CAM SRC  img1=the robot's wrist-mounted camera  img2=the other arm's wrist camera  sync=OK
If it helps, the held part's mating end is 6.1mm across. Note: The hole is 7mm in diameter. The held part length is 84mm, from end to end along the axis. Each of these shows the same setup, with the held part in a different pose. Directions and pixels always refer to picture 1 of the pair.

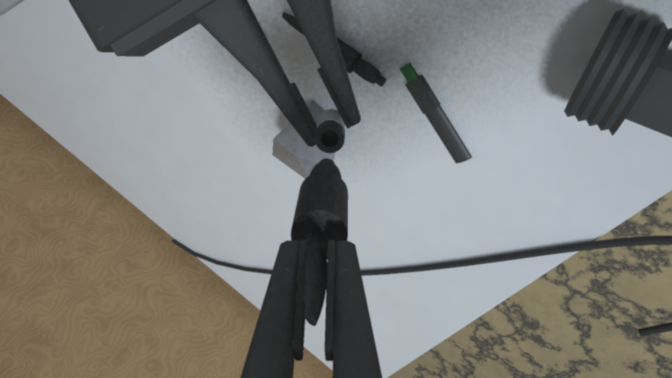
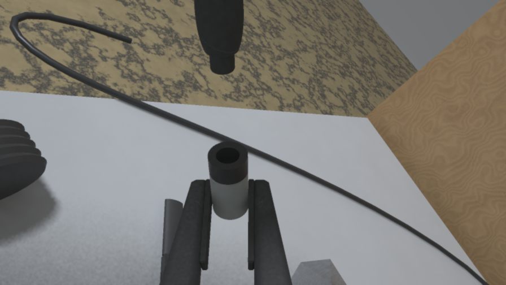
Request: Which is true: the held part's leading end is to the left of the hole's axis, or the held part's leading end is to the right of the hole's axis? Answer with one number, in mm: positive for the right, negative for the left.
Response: 0.0
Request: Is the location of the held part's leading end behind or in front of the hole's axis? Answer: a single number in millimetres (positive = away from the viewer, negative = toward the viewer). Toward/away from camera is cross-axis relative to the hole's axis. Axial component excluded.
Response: 0.0
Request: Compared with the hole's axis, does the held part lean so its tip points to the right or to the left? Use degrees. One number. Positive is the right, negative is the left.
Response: 0
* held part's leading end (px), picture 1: [326, 166]
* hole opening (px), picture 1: [329, 139]

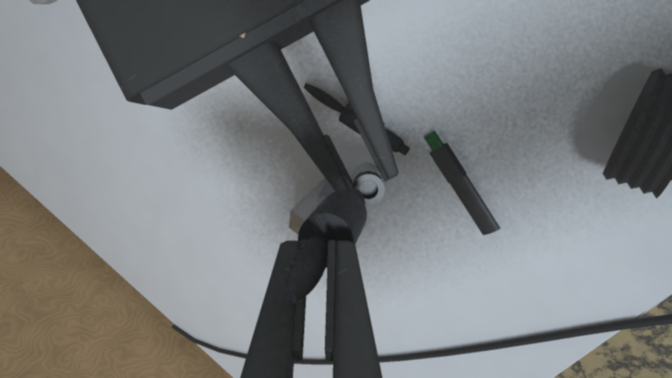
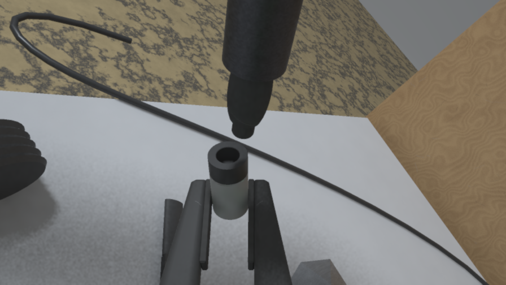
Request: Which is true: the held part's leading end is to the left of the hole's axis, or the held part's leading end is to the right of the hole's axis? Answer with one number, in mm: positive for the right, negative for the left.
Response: -5.4
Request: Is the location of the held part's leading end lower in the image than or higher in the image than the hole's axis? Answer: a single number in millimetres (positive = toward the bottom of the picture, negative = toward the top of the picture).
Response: -0.3
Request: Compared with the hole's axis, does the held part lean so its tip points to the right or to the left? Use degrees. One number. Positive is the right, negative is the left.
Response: 9
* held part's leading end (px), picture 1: [354, 196]
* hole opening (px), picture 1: [368, 189]

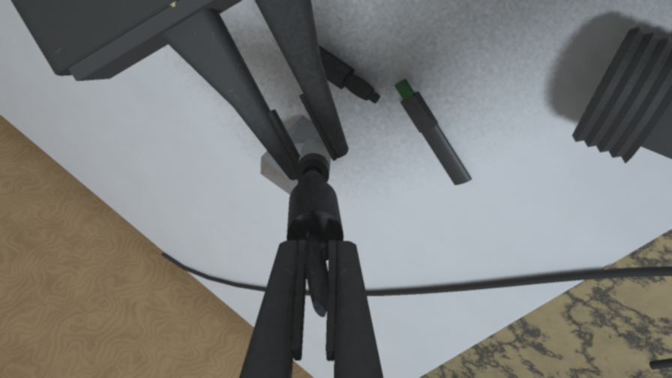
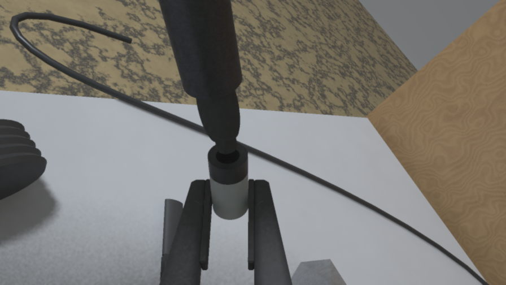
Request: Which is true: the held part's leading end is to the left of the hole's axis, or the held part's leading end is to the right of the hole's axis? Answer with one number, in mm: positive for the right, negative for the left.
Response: 0.0
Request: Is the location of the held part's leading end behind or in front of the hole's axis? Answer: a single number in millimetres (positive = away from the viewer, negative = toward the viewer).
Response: -0.1
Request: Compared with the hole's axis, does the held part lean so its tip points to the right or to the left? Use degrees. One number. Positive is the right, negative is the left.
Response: -4
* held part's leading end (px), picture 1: [312, 178]
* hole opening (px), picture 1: [312, 174]
